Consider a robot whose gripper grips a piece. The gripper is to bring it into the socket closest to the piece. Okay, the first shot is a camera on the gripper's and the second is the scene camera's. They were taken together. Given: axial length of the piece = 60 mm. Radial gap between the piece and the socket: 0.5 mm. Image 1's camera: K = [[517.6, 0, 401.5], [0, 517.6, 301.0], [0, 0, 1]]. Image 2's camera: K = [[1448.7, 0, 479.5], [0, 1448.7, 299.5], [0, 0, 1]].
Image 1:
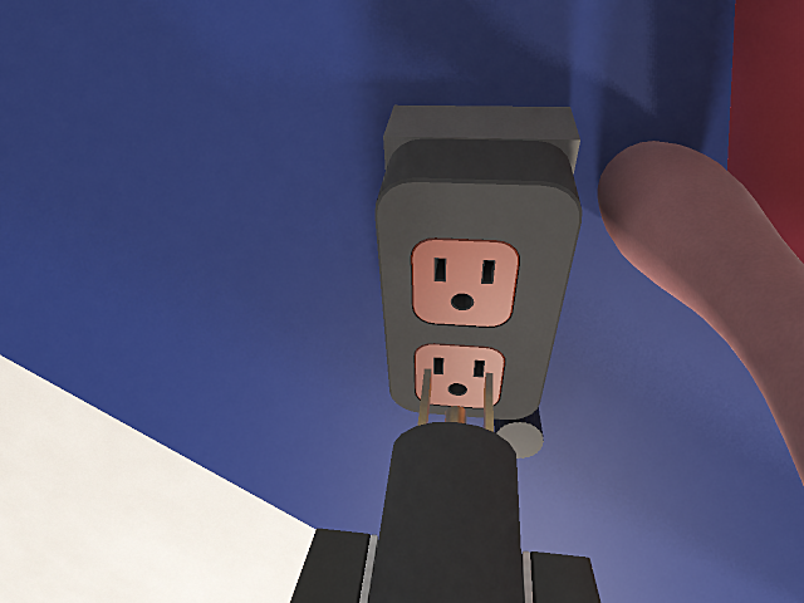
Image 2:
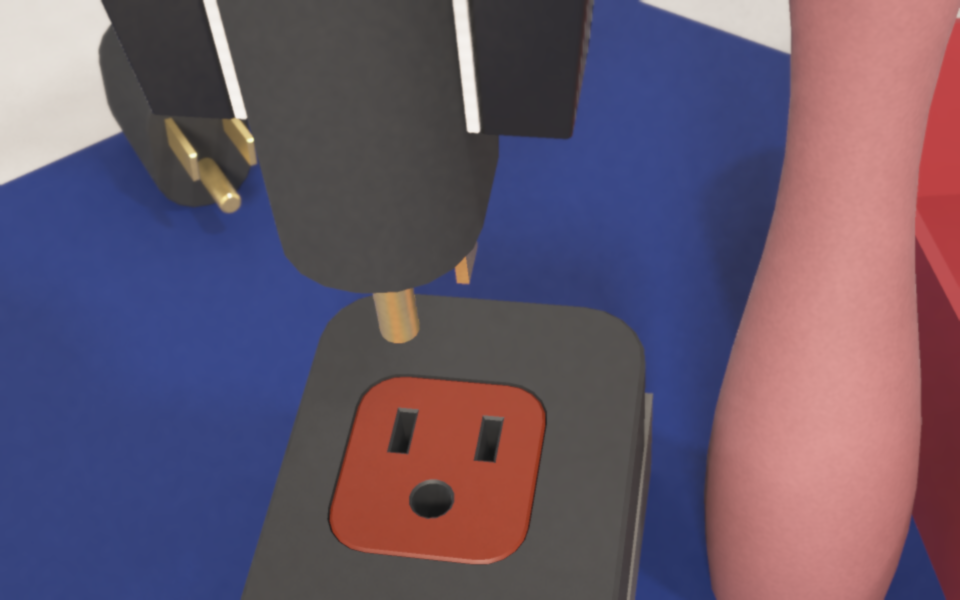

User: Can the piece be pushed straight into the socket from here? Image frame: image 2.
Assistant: Yes. It's lined up and straight, so push it straight in.
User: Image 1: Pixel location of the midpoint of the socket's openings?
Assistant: (463, 285)
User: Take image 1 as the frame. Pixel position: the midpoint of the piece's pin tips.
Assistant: (457, 394)
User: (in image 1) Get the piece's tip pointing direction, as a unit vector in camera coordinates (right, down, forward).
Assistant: [0.12, -0.66, 0.74]
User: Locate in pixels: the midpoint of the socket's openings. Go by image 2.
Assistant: (439, 464)
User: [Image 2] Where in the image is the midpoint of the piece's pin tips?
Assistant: (410, 293)
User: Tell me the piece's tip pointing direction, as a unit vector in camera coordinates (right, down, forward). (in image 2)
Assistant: [0.08, 0.65, 0.76]
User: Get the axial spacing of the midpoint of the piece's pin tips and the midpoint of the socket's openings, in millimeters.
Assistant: 37.2 mm
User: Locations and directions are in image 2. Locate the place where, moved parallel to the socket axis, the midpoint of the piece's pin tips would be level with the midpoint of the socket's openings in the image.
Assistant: (439, 463)
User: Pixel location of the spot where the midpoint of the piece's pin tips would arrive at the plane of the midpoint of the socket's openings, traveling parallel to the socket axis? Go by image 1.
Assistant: (463, 285)
